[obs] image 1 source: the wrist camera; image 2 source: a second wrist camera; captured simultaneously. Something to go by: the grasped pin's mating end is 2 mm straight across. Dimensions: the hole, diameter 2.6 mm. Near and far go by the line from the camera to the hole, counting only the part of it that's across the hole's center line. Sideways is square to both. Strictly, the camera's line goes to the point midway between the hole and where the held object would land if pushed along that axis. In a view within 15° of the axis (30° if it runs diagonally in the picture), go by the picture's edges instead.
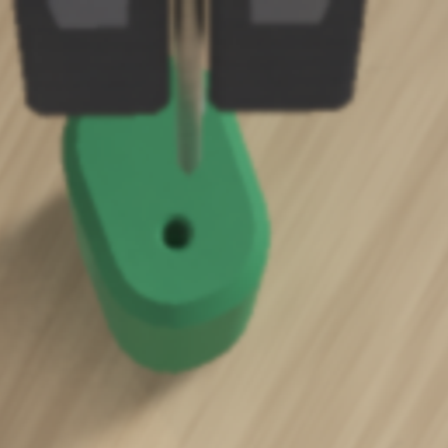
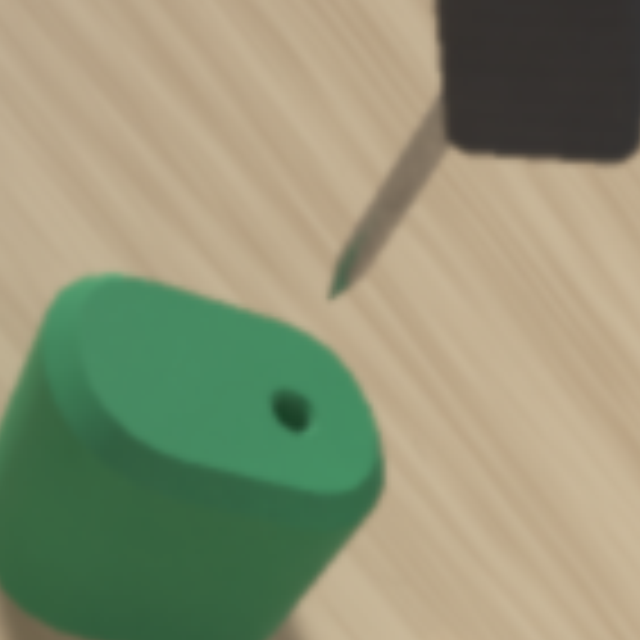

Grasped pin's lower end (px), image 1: (188, 174)
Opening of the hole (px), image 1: (175, 233)
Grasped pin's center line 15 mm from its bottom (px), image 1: (189, 80)
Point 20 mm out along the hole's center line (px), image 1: (179, 128)
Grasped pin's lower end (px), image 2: (329, 299)
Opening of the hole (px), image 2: (294, 411)
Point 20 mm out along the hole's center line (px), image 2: (452, 174)
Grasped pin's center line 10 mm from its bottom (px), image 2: (409, 174)
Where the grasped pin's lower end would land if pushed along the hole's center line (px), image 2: (273, 387)
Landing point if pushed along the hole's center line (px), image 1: (186, 212)

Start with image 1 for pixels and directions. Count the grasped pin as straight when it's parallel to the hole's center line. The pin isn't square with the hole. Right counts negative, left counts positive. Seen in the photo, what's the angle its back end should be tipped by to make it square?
-2°

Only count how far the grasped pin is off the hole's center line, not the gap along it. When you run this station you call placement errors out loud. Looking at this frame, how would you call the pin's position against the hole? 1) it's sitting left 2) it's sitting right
2

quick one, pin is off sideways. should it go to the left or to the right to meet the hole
to the left

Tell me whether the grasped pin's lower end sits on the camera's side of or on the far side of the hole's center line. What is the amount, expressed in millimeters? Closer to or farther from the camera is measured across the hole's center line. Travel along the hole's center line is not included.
1.8 mm to the far side
